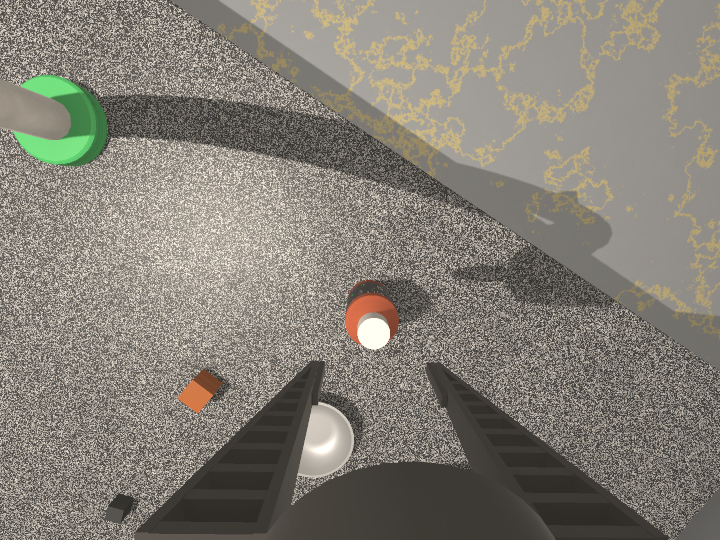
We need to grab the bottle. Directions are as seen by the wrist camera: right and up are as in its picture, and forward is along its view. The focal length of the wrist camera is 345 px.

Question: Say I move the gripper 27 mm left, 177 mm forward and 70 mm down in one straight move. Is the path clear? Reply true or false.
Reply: true

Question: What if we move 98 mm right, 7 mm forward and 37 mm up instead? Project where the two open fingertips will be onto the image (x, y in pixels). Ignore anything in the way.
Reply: [532, 285] and [628, 287]

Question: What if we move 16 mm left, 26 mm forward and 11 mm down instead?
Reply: [298, 374] and [385, 375]

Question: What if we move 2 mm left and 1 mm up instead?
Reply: [320, 364] and [421, 365]

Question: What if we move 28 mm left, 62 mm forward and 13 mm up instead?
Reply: [290, 318] and [363, 319]

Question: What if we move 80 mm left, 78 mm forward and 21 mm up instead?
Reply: [218, 303] and [286, 304]

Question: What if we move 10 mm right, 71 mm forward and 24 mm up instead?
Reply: [350, 299] and [419, 301]

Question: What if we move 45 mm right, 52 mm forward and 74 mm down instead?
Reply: [408, 464] and [484, 465]
